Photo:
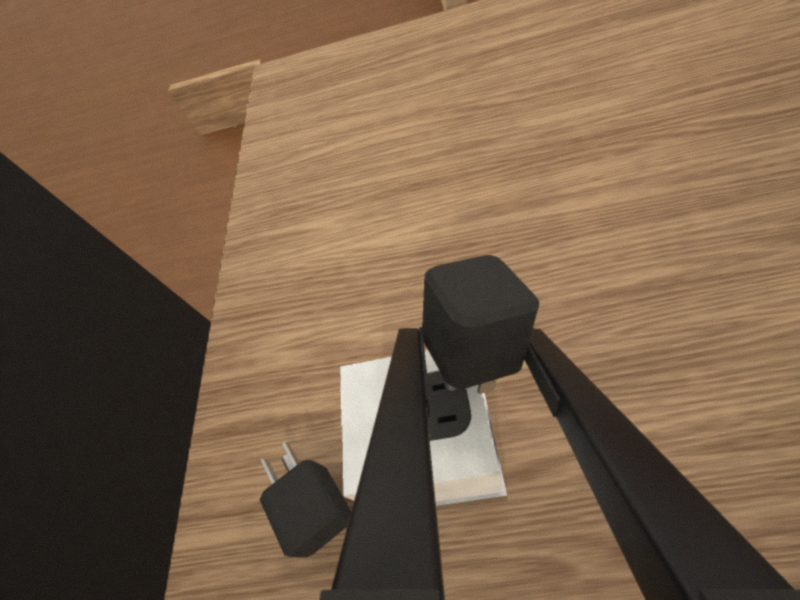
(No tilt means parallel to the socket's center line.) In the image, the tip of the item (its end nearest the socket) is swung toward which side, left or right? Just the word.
left
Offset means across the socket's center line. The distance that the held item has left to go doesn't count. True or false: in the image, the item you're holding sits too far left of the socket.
False
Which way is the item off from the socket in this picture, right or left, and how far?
Right, 15.2 mm
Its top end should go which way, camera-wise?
Toward the camera.
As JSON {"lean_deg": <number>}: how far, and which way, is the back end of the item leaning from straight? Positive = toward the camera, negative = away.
{"lean_deg": -15}
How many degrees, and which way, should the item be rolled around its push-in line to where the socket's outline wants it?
16° clockwise.
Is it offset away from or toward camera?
Away
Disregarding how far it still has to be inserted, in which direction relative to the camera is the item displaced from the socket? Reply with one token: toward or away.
away
